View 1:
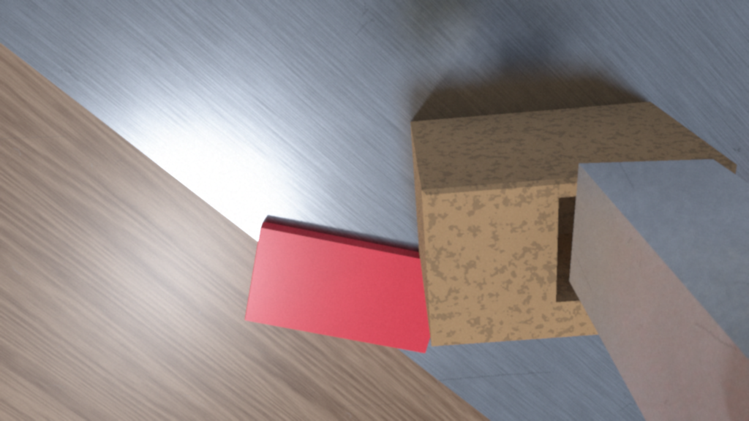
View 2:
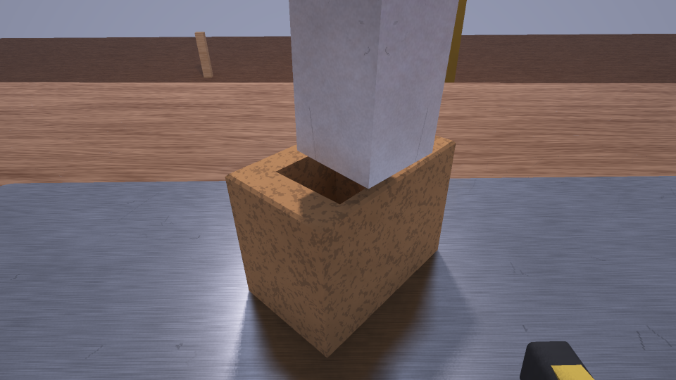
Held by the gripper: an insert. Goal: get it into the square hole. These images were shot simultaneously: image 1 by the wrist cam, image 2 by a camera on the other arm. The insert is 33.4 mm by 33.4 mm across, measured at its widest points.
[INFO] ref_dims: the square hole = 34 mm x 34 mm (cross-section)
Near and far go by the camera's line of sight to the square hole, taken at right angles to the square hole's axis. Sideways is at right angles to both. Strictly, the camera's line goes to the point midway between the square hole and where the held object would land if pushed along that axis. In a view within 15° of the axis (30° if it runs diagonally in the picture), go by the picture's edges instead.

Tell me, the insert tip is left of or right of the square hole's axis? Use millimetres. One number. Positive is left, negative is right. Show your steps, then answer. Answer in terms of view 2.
Tip at (364, 151), square hole at (337, 169)
Gap along the axis ≈ 12.6 mm
Pushed straight in, it lands at (363, 182)
Its miss has a component of 26.6 px right
Scale that way ≈ 2.64 px/mm
Offset = 26.6 / 2.64 = 10.1 mm
Answer: -10.1

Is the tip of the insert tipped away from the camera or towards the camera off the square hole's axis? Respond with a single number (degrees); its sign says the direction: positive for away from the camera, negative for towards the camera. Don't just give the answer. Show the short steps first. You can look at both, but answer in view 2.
If it were straight, the insert would be seen about 64° from end-on
It's seen about 62° from end-on
Its rear end leans 64 - 62 = 2° towards the camera, so its tip points away from the camera
Answer: 2

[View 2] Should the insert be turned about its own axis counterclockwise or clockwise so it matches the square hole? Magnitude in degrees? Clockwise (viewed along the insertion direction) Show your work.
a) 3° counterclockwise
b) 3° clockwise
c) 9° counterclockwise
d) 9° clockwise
Across its tip, its midline runs from (331, 136) to (402, 169)
Matched to the square hole, that would run from (330, 136) to (404, 168)
So it's rolled about 3° clockwise
Answer: a

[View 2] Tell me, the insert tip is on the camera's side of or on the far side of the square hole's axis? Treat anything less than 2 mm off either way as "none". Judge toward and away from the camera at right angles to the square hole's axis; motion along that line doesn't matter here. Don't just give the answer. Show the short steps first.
View 2: tip at (364, 151), square hole at (337, 169)
View 1: tip at (638, 222), square hole at (617, 247)
Let g be the gap along the axis, d the offset away from view 2's camera, and s the offset to the right in view 2
s ≈ 10.1 mm
In view 2 it looks 6.1 mm out along the axis: 0.87 g + 0.49 d - 0.02 s = 6.1
In view 1 it looks 8.0 mm across the axis (right is positive): -0.99 d - 0.15 s = 8.0
Solving: g = 12.7 mm, d = -9.6 mm
Answer: camera's side

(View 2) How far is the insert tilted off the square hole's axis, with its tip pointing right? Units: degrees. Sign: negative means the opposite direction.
-2

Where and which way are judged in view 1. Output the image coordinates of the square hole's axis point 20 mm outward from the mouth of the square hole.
(642, 283)

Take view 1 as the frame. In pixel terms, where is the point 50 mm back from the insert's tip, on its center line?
(731, 326)

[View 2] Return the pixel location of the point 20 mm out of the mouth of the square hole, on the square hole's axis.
(336, 121)

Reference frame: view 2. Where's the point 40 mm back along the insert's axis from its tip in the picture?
(371, 28)

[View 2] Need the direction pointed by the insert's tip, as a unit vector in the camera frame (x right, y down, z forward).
[-0.01, 0.83, 0.56]

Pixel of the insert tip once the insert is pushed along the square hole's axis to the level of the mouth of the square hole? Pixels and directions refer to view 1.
(622, 202)

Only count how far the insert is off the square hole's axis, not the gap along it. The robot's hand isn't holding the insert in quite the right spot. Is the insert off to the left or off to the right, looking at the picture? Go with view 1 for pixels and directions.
It's off to the right.
